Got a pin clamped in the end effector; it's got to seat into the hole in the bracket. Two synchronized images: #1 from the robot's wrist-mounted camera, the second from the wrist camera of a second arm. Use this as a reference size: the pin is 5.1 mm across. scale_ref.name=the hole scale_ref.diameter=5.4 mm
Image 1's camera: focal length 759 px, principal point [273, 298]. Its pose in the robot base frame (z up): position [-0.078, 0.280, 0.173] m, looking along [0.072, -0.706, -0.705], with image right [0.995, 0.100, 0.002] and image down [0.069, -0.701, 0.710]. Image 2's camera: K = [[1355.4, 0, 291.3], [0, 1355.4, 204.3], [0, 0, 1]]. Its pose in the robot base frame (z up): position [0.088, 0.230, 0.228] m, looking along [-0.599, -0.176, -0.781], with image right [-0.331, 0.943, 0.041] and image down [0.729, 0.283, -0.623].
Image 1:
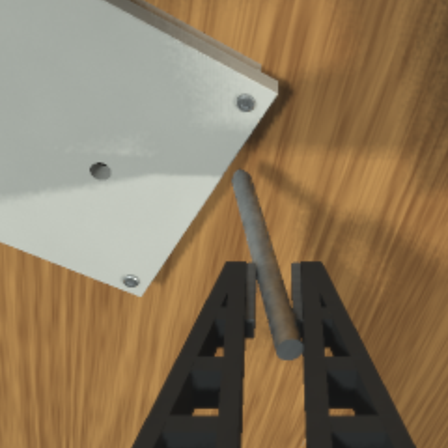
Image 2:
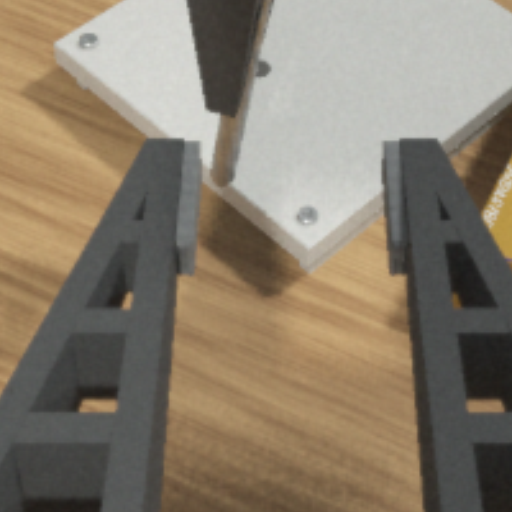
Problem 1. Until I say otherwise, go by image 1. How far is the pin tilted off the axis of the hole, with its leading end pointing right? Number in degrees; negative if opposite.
-8
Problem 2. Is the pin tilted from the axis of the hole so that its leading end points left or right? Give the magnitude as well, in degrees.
Left, 8°
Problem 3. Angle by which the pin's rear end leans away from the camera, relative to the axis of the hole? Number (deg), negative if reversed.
-10
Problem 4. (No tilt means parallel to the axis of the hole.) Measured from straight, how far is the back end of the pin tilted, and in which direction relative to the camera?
10°, toward the camera
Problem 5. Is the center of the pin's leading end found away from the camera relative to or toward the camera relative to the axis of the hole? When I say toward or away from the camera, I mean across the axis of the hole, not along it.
Toward
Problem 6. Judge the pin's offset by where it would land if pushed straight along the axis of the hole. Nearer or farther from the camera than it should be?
nearer
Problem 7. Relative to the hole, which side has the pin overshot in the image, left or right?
Right
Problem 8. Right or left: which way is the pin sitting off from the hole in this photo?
right
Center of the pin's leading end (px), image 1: [240, 174]
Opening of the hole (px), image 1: [100, 171]
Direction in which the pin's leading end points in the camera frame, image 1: [-0.17, -0.60, 0.79]
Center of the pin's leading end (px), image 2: [221, 180]
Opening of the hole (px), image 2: [258, 68]
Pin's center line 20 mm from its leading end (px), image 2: [230, 130]
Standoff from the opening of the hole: 3.4 mm
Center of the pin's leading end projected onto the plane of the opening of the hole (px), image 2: [221, 191]
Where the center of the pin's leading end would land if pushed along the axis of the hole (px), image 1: [240, 166]
